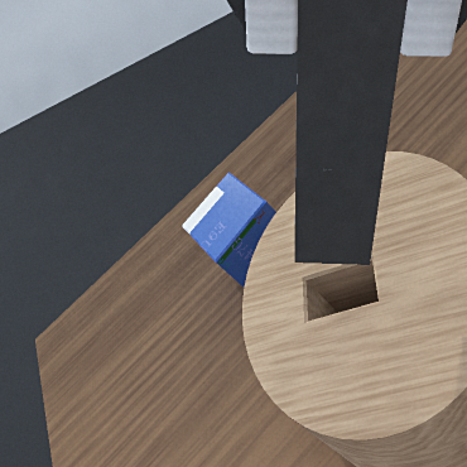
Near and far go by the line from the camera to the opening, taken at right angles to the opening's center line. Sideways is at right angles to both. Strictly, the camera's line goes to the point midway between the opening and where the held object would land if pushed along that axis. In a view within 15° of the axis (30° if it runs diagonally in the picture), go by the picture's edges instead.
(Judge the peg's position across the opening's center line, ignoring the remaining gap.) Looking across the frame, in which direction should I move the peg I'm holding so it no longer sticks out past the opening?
To the left.
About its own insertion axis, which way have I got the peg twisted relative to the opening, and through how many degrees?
Clockwise, through 2 degrees.
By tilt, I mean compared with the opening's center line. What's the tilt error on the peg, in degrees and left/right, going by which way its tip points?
25° left
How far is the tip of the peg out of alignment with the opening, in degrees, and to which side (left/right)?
25 degrees, left
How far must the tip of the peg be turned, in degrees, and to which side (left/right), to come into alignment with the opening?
25 degrees, right
